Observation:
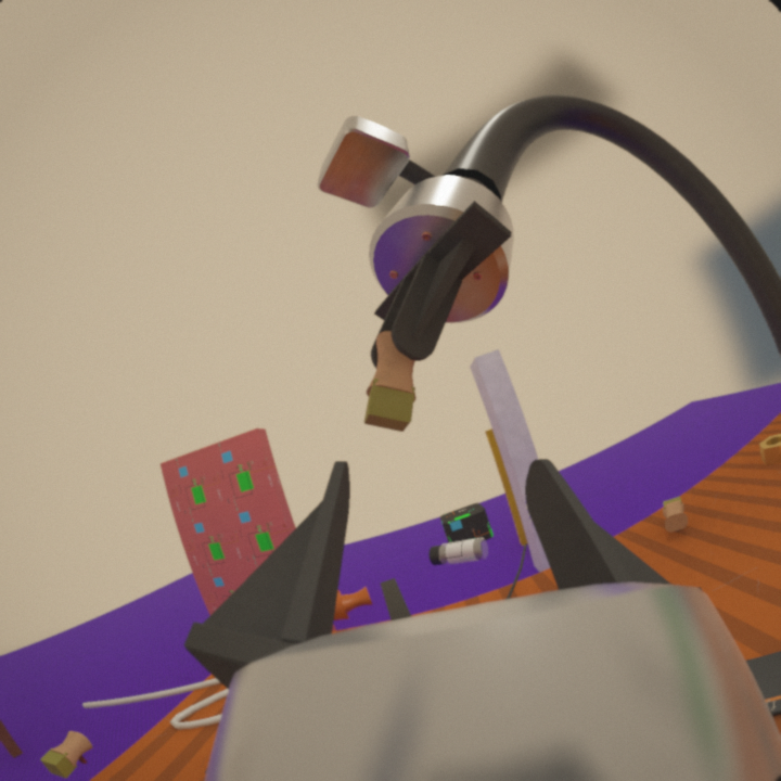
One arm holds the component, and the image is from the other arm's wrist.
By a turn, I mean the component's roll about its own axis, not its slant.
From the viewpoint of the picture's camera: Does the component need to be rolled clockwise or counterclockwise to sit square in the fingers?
clockwise
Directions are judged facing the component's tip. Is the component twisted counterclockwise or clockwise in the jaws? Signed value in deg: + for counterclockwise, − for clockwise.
17
